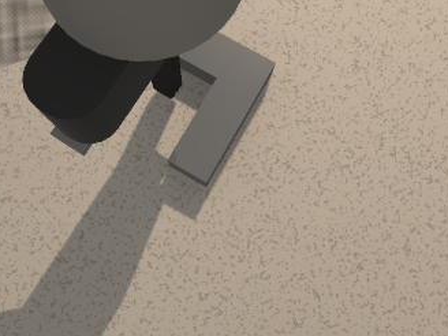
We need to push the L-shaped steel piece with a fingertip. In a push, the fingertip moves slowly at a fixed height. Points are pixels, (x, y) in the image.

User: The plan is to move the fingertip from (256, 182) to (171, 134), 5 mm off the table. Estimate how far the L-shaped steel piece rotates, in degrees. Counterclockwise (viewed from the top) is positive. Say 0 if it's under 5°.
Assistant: -41
